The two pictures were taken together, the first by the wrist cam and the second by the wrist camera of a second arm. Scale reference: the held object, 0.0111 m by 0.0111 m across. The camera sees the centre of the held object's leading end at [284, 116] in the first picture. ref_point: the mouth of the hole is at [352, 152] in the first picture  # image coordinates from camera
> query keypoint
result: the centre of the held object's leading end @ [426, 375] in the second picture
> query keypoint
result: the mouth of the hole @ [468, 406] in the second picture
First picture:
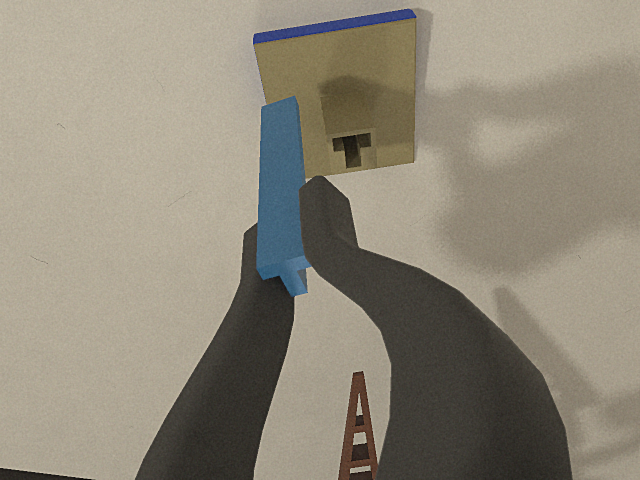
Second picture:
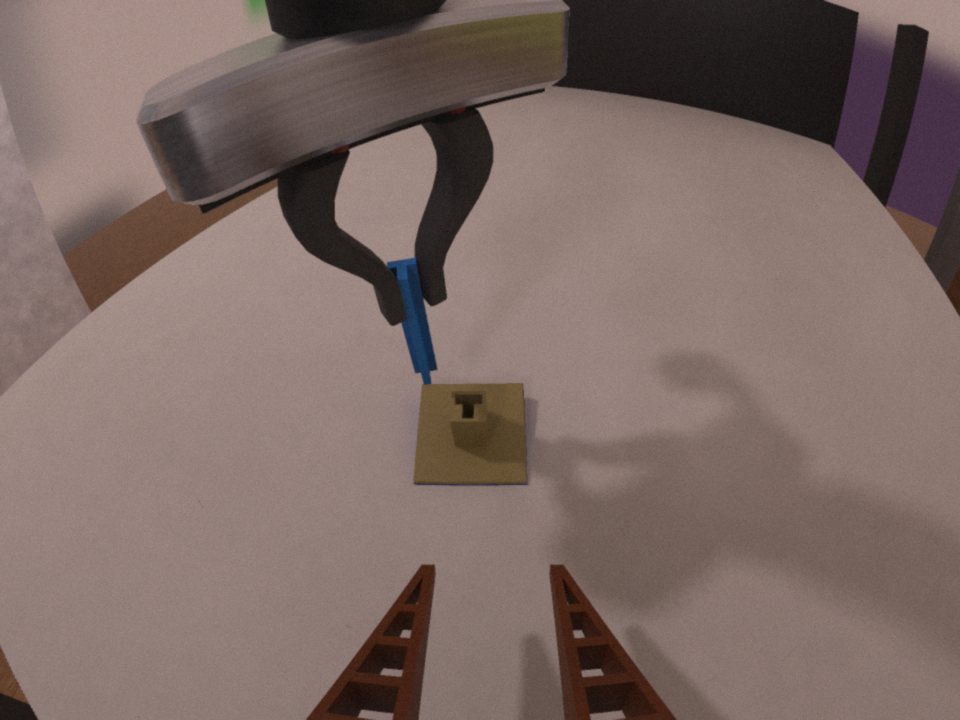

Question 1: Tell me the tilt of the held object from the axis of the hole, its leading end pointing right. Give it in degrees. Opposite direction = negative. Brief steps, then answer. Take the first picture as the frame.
Leading end at [284, 116]
50 mm back along its center line: [288, 218]
If it were straight, that would be at [288, 217]
The difference has a component of 0.0 px left
At about 4.17 px/mm, that's 0.0 / 4.17 = 0.0 mm
Its tail end leans asin(0.0 / 50) = 0° that way
=> 0
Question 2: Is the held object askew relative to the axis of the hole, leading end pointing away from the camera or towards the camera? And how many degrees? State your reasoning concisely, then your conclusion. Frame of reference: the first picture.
If it were straight, the held object would be seen about 28° from end-on
It's seen about 28° from end-on
Its tail end leans 28 - 28 = 0°
=> 0°
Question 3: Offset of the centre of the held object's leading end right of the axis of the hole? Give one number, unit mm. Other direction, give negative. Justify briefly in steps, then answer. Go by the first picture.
Leading end at [284, 116], hole at [352, 152]
Gap along the axis ≈ 0.5 mm
Pushed straight in, it lands at [284, 115]
Its miss has a component of 62.4 px left
Scale that way ≈ 3.05 px/mm
Offset = 62.4 / 3.05 = 20.5 mm
=> -20.5
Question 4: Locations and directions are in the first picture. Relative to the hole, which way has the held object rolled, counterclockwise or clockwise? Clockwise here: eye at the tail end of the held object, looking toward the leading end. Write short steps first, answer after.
Across its leading end, its midline runs from [267, 121] to [300, 111]
Matched to the hole, that would run from [267, 119] to [301, 113]
So it's rolled about 10° counterclockwise
=> Counterclockwise
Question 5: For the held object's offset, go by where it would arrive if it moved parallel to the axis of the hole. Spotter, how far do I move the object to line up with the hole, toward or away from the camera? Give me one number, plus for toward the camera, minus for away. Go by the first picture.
-17.2 mm
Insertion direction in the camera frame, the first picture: [-0.07, -0.69, 0.72]
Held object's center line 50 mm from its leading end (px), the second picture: [410, 305]
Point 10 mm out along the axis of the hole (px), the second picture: [466, 394]
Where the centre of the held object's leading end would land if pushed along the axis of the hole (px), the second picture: [426, 375]
